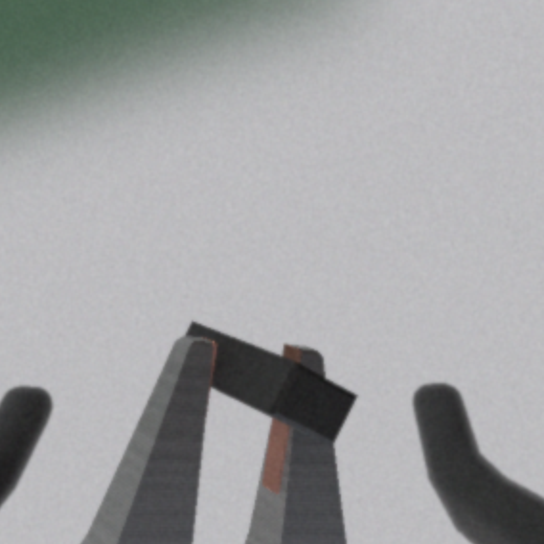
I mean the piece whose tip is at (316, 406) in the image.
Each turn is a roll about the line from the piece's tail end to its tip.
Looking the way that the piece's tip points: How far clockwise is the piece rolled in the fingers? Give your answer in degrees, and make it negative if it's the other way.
-21

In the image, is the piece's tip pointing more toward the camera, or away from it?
toward

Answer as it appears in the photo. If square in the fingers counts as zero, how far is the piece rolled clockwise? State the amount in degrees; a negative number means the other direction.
+21

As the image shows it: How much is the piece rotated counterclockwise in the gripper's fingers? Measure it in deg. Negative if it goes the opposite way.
-21

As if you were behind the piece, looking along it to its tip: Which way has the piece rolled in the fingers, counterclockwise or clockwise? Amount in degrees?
counterclockwise, 21°
